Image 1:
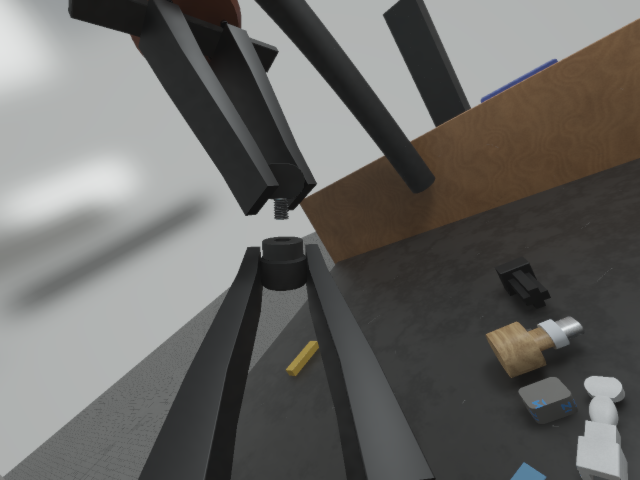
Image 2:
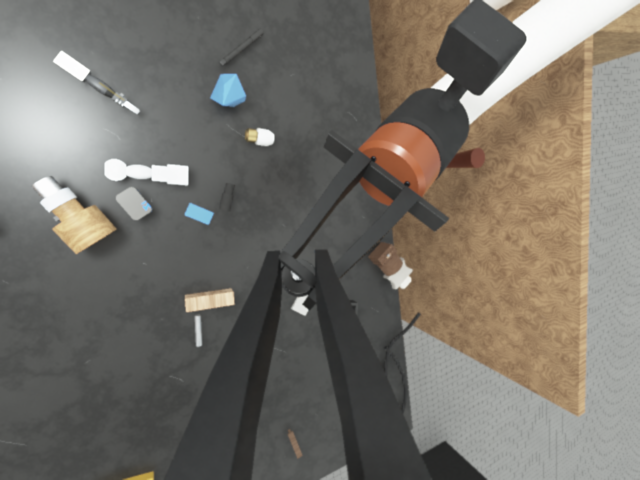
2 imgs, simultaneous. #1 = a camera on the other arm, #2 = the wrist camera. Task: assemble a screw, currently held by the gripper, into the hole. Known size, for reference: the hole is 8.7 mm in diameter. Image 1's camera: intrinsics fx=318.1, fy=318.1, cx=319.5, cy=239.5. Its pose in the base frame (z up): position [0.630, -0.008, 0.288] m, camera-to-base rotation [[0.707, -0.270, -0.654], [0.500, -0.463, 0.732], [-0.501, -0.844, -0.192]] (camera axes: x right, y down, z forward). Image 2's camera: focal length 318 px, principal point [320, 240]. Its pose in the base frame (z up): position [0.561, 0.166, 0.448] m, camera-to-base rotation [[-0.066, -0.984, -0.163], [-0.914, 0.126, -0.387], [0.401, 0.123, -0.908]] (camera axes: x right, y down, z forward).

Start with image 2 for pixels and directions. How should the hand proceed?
It's lined up and straight, so slide it straight in.
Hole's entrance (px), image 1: [282, 239]
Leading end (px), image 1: [281, 219]
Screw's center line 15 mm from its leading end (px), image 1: [280, 189]
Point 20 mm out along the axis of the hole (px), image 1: [280, 201]
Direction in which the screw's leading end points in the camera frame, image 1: [0.02, 0.98, 0.19]
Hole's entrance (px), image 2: [298, 275]
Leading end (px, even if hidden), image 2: [298, 273]
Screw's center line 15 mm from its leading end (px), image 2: [298, 270]
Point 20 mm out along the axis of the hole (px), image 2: [298, 271]
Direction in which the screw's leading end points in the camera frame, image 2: [-0.05, 0.22, 0.97]
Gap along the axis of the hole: 11 mm
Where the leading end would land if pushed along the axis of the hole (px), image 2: [298, 275]
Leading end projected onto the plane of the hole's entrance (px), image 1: [282, 239]
